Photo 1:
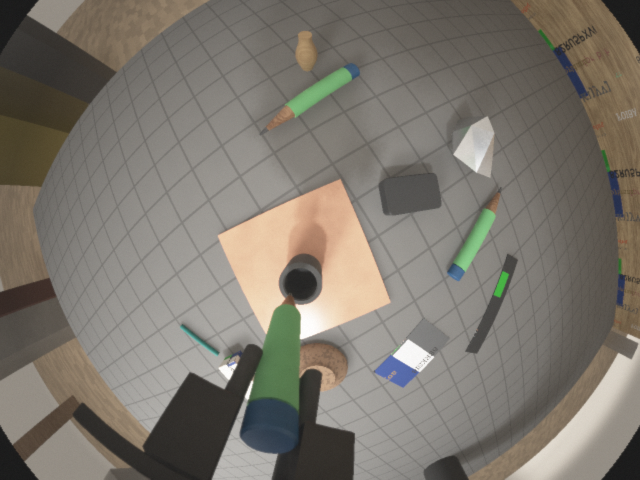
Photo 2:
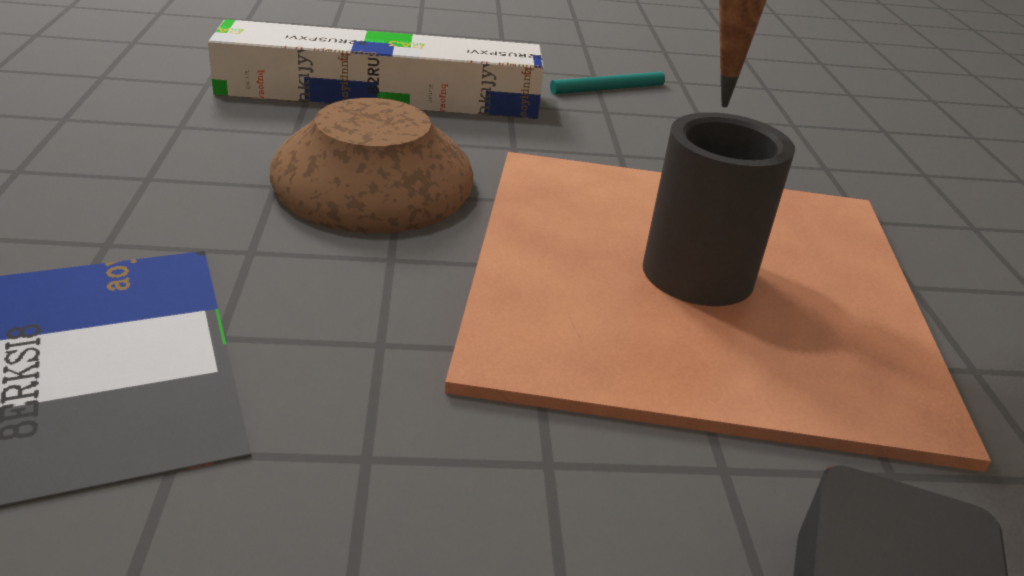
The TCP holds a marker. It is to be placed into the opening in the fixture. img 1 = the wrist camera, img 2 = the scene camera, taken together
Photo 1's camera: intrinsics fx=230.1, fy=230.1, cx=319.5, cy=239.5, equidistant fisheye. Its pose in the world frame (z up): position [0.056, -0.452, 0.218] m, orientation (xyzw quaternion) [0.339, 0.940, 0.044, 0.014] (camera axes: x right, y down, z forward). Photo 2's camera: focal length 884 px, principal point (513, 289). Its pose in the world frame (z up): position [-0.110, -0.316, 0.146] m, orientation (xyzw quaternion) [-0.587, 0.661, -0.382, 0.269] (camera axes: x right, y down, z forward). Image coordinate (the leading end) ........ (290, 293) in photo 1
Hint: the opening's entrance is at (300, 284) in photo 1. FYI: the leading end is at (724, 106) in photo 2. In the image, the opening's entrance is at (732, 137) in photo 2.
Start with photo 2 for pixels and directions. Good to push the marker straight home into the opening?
Not yet. Swing the marker's tail end 3.8° right and 2.3° to the far side, pivoting on its leading end. Move the marker 4.2 mm right and 8.2 mm to the near side. Then push it straight in.
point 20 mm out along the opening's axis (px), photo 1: (298, 292)
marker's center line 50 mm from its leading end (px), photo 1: (285, 327)
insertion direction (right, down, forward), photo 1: [0.00, -0.09, 1.00]
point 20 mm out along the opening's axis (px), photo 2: (750, 67)
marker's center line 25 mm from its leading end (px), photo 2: (739, 17)
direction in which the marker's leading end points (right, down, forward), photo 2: [-0.02, 0.81, 0.58]
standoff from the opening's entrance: 5.2 mm
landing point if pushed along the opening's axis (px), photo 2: (720, 123)
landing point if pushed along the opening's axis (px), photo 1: (291, 291)
